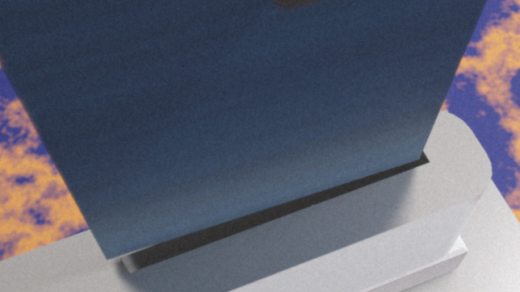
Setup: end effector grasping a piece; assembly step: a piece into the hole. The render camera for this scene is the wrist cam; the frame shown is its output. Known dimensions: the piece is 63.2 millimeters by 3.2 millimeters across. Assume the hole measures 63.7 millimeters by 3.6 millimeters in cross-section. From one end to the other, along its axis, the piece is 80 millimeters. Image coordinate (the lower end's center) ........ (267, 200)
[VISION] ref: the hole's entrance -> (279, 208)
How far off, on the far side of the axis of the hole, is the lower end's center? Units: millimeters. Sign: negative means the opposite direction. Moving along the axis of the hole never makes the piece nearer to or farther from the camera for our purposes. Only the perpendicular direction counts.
0.5

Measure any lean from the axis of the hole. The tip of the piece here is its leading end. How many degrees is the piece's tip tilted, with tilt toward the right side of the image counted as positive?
-2°

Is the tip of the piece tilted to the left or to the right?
The tip is tilted to the left.

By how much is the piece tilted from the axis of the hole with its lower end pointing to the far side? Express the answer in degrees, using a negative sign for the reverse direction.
-1

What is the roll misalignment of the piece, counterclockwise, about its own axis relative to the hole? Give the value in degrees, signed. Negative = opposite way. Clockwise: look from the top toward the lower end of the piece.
-1

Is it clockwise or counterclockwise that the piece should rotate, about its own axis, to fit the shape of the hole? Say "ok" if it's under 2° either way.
ok

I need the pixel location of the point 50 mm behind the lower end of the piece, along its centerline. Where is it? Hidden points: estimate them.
(271, 29)

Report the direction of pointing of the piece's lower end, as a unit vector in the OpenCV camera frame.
[0.00, 0.54, 0.84]

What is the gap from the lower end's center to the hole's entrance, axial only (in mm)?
2.9 mm

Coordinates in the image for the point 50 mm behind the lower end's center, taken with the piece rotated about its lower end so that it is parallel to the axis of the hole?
(255, 34)

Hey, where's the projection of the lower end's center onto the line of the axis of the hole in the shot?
(279, 202)

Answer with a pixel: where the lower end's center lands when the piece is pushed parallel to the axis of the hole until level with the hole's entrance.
(267, 206)
